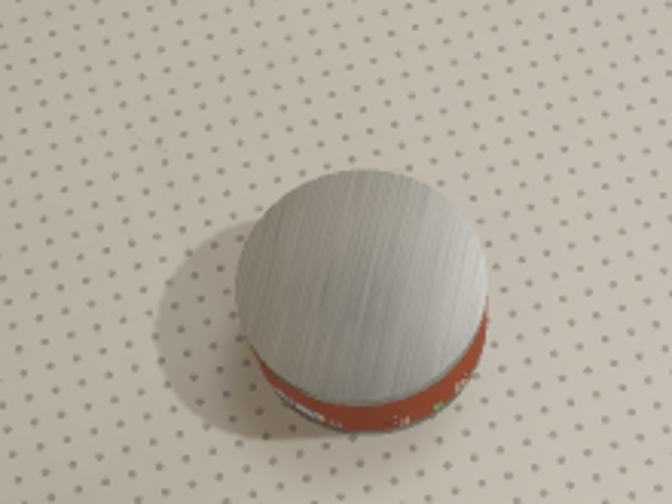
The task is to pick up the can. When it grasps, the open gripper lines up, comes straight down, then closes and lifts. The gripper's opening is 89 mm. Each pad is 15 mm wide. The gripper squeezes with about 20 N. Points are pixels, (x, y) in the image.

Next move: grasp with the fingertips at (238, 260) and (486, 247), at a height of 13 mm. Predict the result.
It's held firmly, and lifts cleanly.
